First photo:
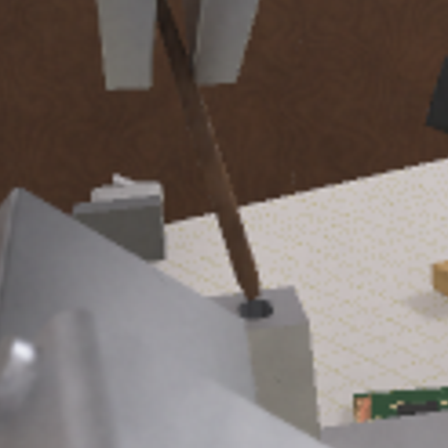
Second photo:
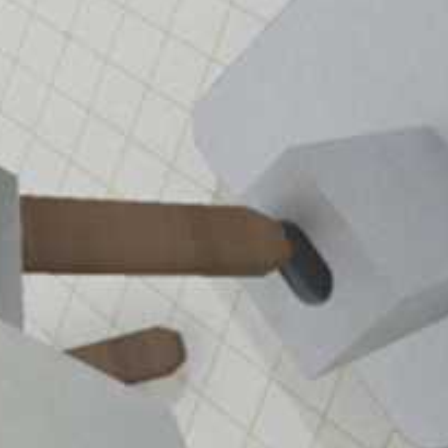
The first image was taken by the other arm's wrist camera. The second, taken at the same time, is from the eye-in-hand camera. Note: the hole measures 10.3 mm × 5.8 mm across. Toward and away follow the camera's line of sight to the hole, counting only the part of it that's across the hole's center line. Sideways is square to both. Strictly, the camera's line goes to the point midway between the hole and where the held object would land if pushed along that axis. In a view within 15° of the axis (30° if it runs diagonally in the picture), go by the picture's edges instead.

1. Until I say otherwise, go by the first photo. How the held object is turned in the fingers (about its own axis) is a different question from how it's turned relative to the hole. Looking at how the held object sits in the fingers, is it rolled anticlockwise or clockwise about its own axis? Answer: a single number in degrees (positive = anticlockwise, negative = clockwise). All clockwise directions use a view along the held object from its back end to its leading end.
-11
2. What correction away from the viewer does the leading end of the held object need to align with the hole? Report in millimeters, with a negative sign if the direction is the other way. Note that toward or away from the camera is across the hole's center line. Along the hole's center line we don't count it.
-2.7
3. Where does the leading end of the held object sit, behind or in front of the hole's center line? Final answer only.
behind
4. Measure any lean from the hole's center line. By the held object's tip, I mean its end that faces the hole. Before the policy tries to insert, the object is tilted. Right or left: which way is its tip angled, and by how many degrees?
Right, 12 degrees
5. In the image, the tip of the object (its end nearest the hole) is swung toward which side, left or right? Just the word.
right
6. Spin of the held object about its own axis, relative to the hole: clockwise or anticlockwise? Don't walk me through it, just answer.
clockwise
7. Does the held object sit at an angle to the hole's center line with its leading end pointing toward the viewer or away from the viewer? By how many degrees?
toward, 18°
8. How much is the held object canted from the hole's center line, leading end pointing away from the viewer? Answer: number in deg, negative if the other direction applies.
-18
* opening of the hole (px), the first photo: (255, 309)
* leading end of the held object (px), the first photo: (254, 299)
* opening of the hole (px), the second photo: (298, 262)
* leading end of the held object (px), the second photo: (280, 242)
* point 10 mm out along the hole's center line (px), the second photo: (252, 276)
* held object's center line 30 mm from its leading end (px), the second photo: (53, 234)
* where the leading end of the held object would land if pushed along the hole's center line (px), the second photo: (285, 241)
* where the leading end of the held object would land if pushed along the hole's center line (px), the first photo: (255, 304)
